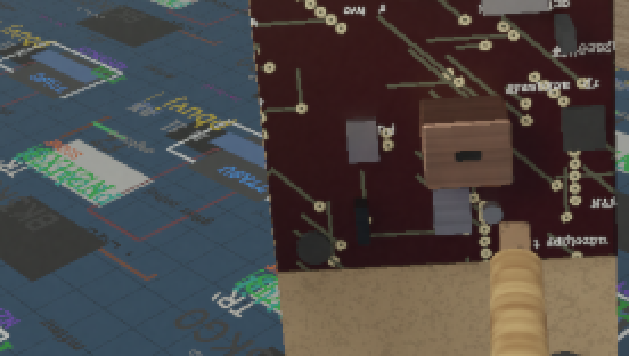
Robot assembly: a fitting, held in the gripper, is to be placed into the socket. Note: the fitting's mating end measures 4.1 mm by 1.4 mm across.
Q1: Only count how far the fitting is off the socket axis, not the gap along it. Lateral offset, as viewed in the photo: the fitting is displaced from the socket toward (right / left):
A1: Right

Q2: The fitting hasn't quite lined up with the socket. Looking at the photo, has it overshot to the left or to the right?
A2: It has overshot to the right.

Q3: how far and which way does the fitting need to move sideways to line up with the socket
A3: 4.8 mm left

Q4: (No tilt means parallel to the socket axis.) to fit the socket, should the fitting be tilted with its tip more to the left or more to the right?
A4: left

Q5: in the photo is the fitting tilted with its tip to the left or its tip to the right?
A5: right

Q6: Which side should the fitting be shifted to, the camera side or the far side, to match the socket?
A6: The far side, 10.2 mm.

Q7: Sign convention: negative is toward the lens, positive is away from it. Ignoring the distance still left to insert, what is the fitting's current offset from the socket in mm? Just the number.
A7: -10.2

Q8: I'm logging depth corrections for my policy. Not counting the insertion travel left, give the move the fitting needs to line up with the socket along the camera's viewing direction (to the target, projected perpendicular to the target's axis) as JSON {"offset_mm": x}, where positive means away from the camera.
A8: {"offset_mm": 10.2}
